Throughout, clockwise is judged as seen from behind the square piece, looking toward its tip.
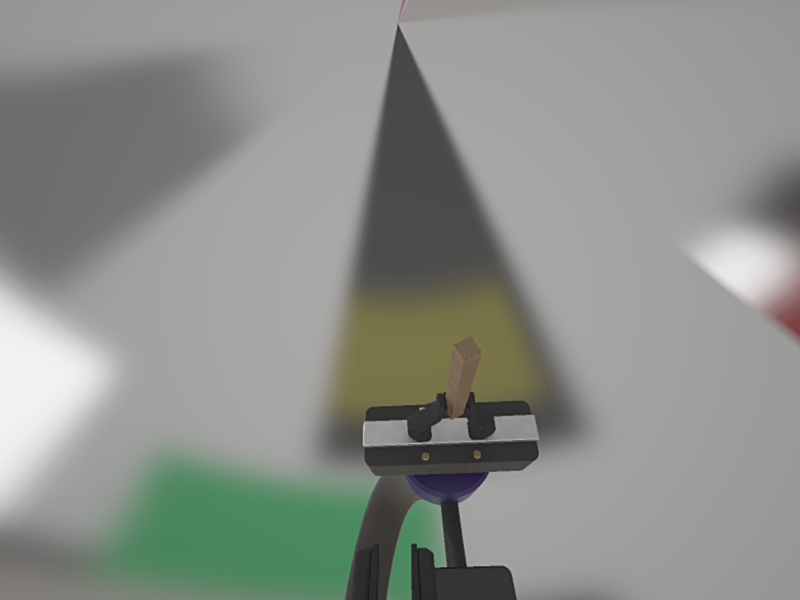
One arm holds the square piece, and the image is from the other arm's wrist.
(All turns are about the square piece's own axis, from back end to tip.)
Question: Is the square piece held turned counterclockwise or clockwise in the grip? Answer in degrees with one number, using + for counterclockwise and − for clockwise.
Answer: -25

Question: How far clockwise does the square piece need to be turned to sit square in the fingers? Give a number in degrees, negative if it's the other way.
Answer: -25
